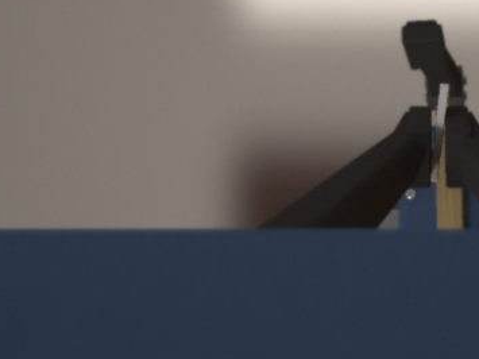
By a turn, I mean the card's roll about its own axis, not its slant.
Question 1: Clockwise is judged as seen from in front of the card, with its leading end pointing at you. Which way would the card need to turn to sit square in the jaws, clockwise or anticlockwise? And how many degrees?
7° clockwise

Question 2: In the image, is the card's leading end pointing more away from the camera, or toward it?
Away

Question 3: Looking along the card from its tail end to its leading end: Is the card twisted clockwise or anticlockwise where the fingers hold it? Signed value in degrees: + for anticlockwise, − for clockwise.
-7

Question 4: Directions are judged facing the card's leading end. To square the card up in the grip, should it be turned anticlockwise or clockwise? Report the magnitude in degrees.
7° clockwise

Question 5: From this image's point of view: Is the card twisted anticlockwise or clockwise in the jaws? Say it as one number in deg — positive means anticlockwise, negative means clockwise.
-7
